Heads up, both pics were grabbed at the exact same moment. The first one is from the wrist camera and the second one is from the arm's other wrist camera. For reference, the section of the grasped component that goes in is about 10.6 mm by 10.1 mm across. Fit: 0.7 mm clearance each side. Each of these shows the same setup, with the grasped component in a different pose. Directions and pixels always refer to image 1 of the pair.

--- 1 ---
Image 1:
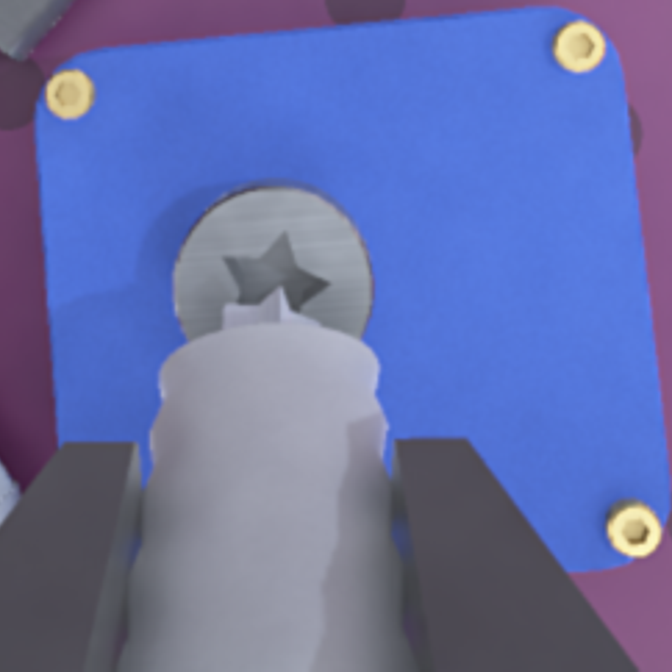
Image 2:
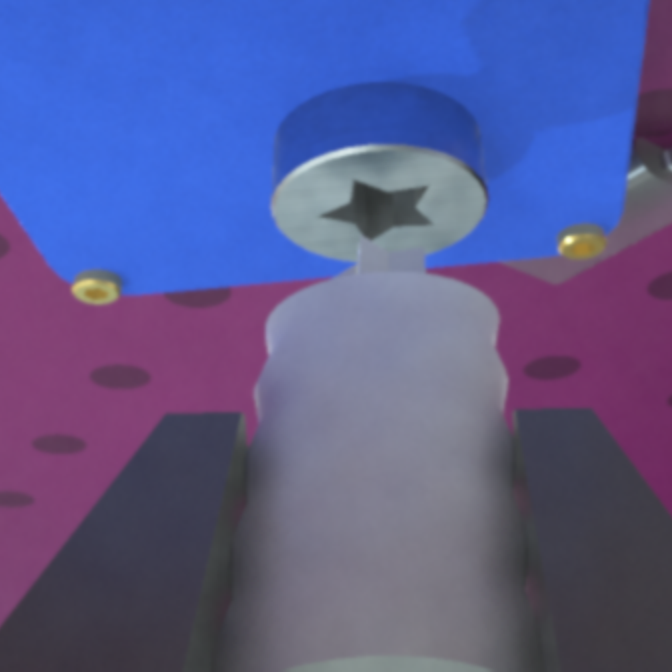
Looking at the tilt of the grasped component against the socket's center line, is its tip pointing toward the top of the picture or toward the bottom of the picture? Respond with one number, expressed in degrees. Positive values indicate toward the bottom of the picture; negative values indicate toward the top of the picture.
-24.1

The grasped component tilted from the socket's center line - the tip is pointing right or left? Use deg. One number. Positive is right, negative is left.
-2.8
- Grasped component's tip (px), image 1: (269, 325)
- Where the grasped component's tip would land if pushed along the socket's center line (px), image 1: (274, 305)

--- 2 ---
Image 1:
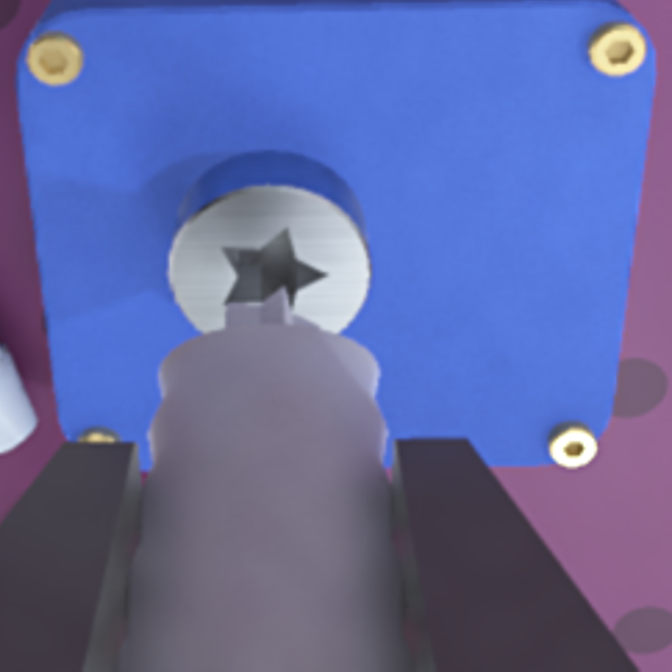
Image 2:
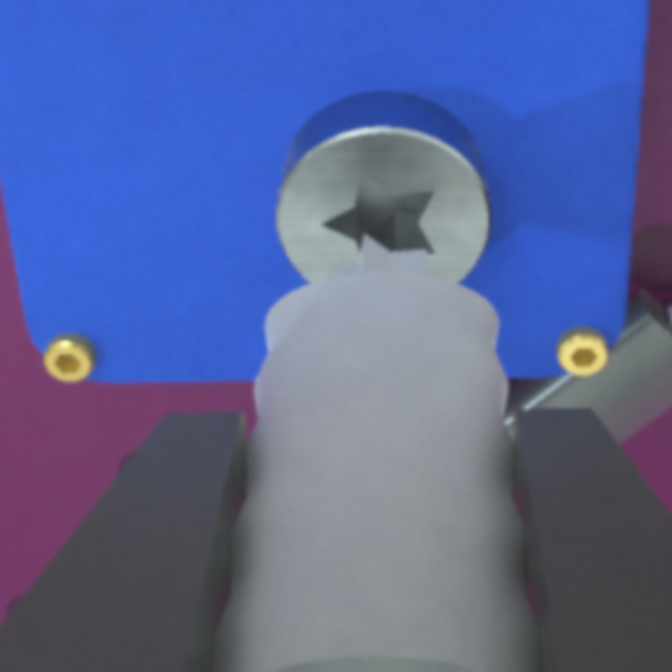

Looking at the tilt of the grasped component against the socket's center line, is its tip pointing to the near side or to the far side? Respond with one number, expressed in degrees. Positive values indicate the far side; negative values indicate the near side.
0.0

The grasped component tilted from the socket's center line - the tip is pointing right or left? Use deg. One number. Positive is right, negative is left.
0.0
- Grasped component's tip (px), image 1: (269, 325)
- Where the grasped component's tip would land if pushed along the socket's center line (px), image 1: (270, 275)

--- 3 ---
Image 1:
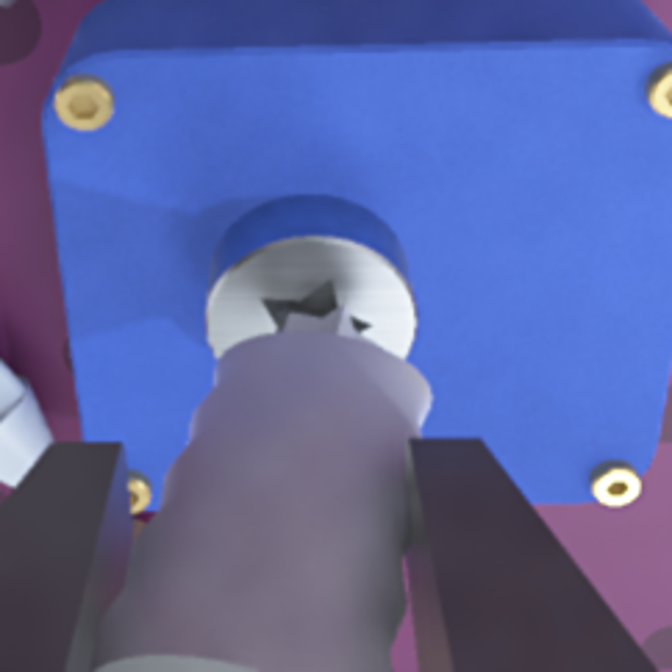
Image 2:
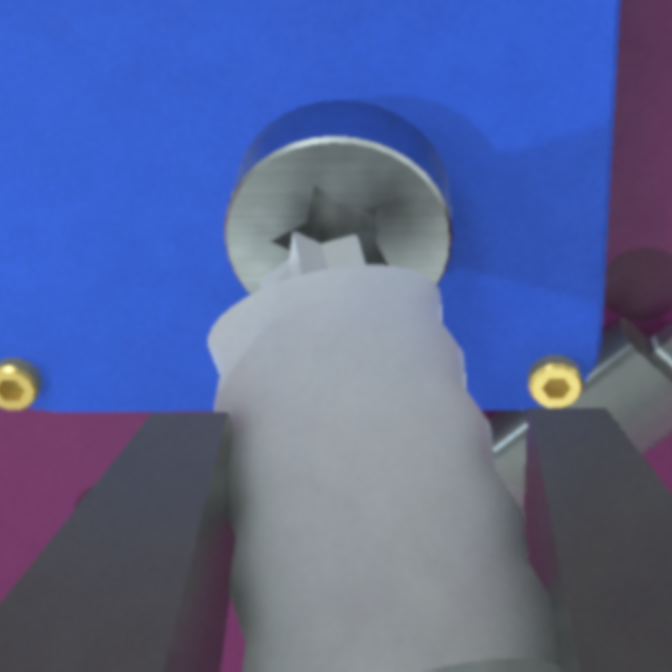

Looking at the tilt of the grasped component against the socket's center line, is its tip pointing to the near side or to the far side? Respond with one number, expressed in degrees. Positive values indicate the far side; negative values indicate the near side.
7.2

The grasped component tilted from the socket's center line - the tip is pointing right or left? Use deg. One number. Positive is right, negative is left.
13.1
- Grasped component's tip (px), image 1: (332, 341)
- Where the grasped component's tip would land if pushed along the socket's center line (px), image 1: (330, 320)

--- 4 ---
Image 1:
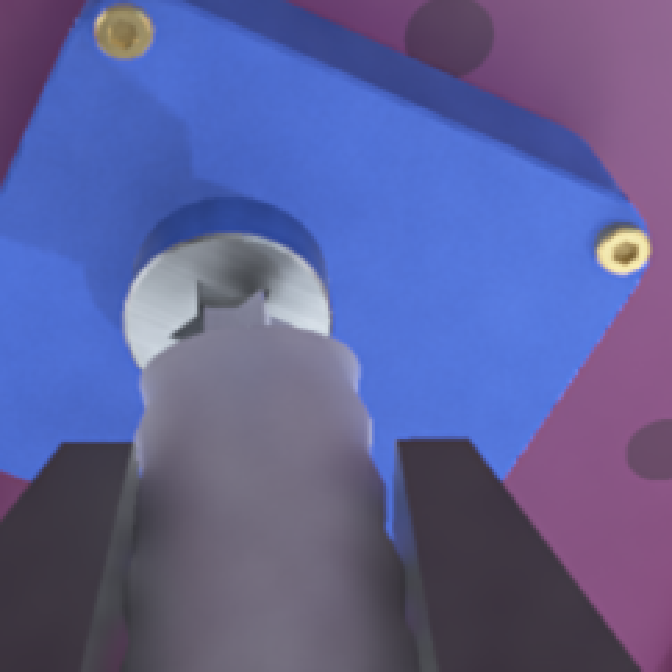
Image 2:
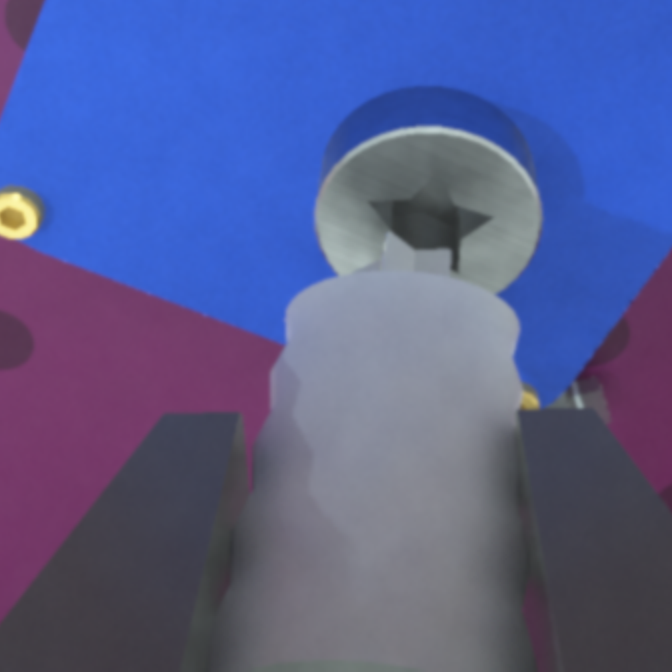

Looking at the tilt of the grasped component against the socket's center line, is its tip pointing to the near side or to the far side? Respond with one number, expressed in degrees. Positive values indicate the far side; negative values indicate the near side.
-1.4

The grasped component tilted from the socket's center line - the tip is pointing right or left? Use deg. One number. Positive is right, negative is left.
-3.2
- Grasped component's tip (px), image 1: (247, 329)
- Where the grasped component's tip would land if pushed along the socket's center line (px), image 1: (247, 306)
